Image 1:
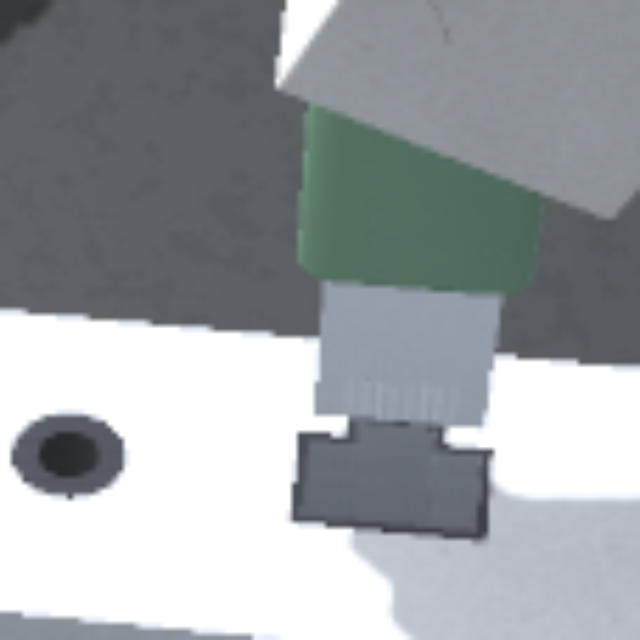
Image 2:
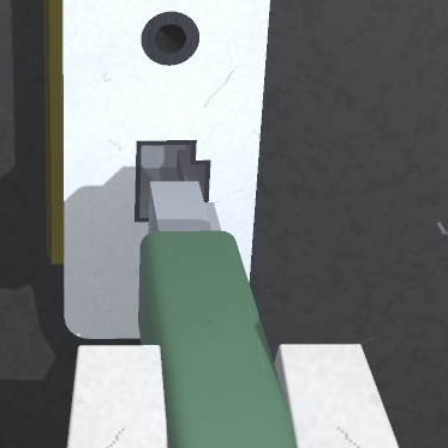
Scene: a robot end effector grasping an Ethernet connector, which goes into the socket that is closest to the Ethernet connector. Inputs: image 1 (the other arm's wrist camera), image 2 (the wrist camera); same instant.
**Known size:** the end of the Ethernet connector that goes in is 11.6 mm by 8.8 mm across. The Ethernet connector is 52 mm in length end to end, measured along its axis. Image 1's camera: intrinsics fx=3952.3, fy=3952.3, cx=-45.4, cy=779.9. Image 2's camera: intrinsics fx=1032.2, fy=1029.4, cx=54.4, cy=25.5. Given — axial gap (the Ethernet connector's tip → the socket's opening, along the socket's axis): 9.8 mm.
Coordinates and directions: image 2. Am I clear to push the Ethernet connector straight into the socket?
Yes. It's lined up and straight, so push it straight in.
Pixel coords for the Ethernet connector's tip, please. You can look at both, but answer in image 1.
(401, 388)
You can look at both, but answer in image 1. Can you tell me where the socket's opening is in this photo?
(391, 485)
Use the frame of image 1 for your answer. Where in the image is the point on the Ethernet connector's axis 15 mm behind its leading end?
(418, 229)
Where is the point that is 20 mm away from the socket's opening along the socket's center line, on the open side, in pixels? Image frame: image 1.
(415, 283)
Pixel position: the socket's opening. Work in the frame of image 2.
(165, 181)
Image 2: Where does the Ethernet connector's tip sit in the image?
(172, 217)
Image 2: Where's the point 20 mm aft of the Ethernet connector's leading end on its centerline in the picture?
(191, 305)
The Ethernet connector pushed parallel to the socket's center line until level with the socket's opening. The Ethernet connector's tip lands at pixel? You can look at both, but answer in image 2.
(165, 181)
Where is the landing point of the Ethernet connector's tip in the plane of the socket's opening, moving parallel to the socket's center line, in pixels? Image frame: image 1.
(390, 485)
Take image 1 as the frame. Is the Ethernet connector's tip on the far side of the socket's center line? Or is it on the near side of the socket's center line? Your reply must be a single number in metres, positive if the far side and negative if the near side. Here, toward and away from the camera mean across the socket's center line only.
0.000
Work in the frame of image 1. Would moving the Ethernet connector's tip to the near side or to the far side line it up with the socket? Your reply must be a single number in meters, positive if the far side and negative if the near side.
0.000
